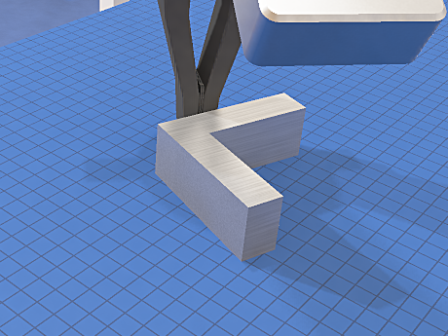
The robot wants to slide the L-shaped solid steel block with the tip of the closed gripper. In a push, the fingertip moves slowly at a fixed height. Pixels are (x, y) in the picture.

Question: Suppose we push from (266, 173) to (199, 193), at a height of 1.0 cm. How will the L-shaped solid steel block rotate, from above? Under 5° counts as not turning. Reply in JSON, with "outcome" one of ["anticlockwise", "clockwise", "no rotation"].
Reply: {"outcome": "clockwise"}
